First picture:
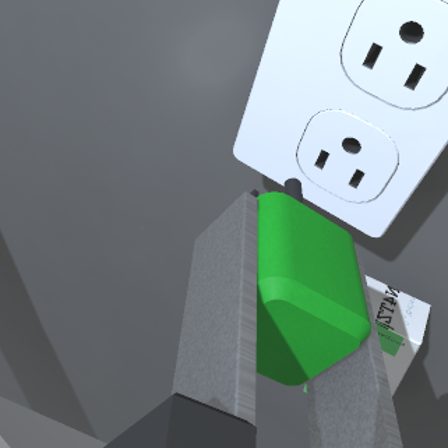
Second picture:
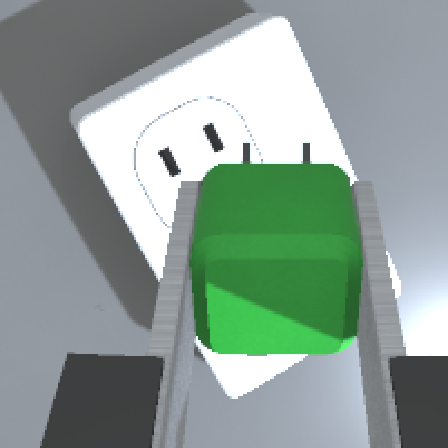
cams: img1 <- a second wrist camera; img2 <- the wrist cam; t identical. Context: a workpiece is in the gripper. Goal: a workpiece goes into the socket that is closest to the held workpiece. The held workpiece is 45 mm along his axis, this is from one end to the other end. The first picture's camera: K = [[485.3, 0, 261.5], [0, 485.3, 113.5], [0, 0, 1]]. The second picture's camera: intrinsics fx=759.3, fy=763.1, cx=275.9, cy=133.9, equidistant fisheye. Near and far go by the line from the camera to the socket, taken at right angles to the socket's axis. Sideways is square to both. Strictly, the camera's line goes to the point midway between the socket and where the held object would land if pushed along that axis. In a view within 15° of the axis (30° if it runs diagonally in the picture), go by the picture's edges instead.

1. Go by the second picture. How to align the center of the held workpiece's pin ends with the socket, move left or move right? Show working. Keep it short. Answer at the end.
Tip at (276, 174), socket at (200, 167)
Gap along the axis ≈ 29.1 mm
Pushed straight in, it lands at (236, 149)
Its miss has a component of 36.7 px right
Scale that way ≈ 3.78 px/mm
Offset = 36.7 / 3.78 = 9.7 mm
=> Left
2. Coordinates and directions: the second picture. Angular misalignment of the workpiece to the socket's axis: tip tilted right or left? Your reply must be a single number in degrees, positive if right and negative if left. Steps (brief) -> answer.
Tip at (276, 174)
30 mm back along its center line: (276, 258)
If it were straight, that would be at (332, 210)
The difference has a component of 49.8 px left
At about 5.0 px/mm, that's 49.8 / 5.0 = 10.0 mm
Its rear end leans asin(10.0 / 30) = 19° that way, so its tip points right
=> 19
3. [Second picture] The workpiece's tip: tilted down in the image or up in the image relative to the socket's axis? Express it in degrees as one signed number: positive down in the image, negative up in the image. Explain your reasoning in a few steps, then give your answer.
Tip at (276, 174)
30 mm back along its center line: (276, 258)
If it were straight, that would be at (332, 210)
The difference has a component of 46.2 px down in the image
At about 5.12 px/mm, that's 46.2 / 5.12 = 9.0 mm
Its rear end leans asin(9.0 / 30) = 17° that way, so its tip points up in the image
=> -17
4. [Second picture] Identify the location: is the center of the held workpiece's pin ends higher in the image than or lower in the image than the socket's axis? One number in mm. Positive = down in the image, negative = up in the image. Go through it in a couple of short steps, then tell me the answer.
Tip at (276, 174), socket at (200, 167)
Gap along the axis ≈ 29.1 mm
Pushed straight in, it lands at (236, 149)
Its miss has a component of 15.1 px up in the image
Scale that way ≈ 3.85 px/mm
Offset = 15.1 / 3.85 = 3.9 mm
=> -3.9
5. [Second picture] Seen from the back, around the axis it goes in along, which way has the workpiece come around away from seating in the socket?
Clockwise
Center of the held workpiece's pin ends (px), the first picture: (278, 196)
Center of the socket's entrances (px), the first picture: (344, 158)
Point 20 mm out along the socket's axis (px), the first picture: (322, 196)
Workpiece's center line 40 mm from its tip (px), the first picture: (284, 325)
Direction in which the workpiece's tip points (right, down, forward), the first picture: [0.00, -0.54, 0.84]
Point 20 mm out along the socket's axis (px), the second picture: (222, 186)
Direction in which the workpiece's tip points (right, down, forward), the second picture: [0.00, -0.47, 0.88]
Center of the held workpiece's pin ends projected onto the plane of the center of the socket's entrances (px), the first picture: (316, 141)
